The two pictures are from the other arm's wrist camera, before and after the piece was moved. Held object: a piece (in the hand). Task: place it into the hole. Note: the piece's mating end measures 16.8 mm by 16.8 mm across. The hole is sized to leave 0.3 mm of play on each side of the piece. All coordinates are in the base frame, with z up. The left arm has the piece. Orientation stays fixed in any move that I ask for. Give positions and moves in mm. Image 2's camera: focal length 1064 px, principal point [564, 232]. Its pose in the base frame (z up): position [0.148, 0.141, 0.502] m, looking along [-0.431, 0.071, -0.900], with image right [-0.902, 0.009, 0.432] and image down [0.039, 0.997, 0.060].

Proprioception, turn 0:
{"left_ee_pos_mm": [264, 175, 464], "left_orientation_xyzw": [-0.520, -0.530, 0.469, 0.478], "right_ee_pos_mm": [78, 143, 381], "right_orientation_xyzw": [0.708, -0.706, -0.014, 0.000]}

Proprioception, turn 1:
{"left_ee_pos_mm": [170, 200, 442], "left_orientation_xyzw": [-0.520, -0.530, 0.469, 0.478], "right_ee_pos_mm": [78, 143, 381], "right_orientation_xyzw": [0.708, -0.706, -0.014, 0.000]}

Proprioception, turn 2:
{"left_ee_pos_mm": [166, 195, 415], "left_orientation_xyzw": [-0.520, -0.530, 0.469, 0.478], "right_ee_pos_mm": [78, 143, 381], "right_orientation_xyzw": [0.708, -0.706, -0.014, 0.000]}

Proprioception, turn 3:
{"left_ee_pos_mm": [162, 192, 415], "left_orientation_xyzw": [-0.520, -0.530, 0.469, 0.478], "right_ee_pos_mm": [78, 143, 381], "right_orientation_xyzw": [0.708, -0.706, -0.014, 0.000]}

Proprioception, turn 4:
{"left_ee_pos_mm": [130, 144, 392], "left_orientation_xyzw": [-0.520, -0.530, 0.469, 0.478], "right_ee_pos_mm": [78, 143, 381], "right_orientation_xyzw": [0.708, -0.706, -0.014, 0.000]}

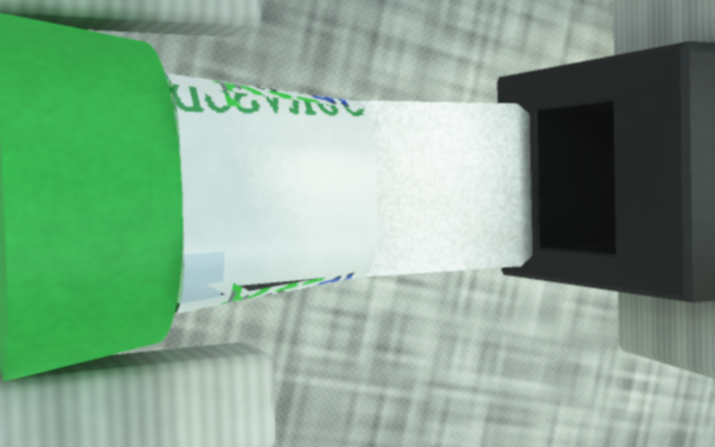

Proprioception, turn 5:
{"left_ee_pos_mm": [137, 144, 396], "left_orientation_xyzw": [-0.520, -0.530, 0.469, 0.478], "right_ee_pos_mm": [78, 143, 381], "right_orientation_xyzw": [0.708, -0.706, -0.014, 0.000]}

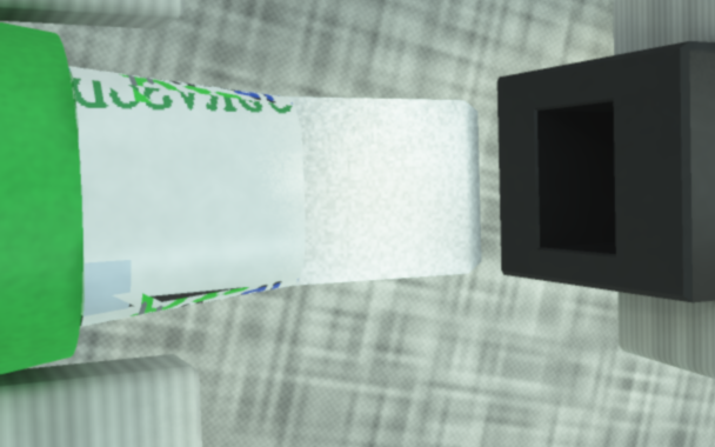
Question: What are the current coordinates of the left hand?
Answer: [137, 144, 396]
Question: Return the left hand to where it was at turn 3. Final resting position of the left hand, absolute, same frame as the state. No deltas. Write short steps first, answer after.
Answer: Now at [137, 144, 396]
Move by [25, 48, 19]
x: 137 + 25 = 162
y: 144 + 48 = 192
z: 396 + 19 = 415
Answer: [162, 192, 415]
